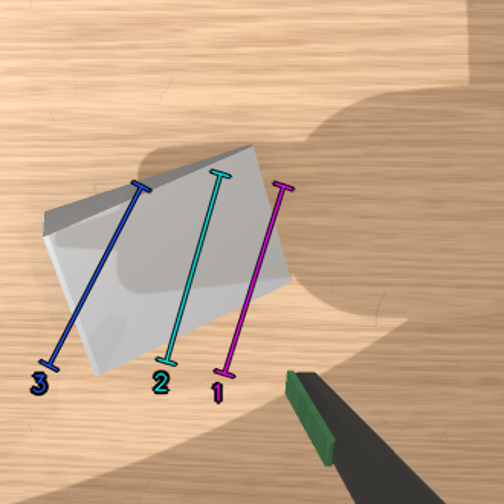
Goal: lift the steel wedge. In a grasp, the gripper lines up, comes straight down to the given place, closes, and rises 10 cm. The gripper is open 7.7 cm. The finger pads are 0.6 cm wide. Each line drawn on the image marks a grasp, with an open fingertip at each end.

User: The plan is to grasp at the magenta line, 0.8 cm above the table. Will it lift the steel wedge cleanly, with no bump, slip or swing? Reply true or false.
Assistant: false
